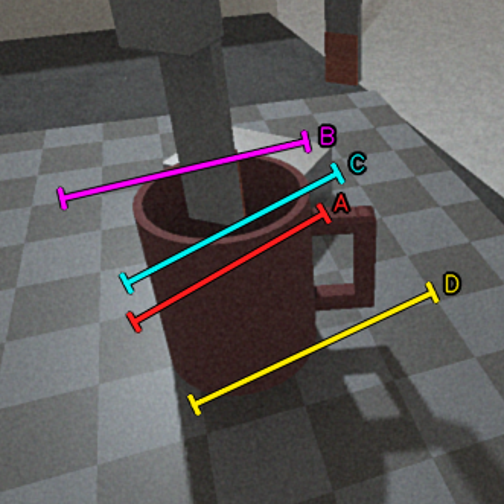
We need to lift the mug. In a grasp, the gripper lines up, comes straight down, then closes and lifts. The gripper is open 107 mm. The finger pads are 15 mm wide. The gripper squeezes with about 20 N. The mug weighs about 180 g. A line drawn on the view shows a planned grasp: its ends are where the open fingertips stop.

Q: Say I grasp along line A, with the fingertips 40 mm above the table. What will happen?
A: It's held firmly, and lifts cleanly.
